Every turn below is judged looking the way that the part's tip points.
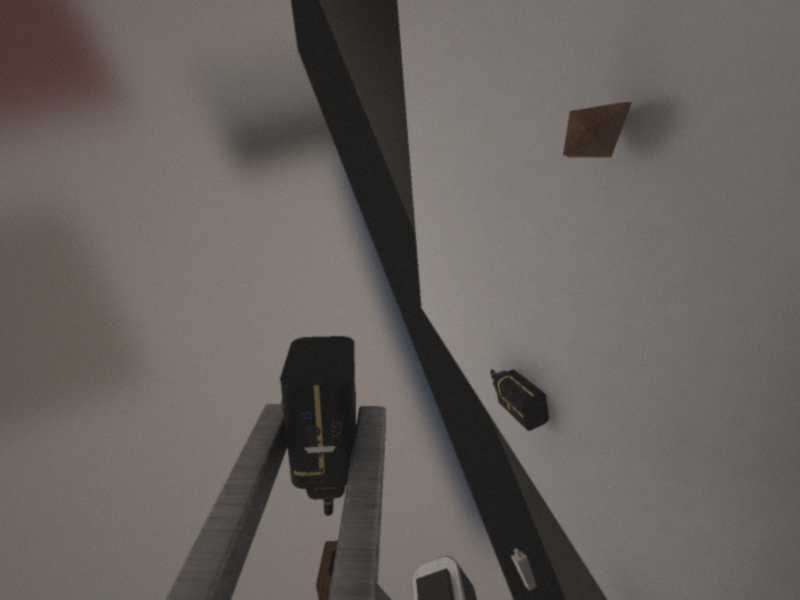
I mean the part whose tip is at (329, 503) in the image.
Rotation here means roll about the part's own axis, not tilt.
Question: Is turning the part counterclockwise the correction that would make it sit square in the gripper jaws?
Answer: no
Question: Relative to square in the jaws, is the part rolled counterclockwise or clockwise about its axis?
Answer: counterclockwise
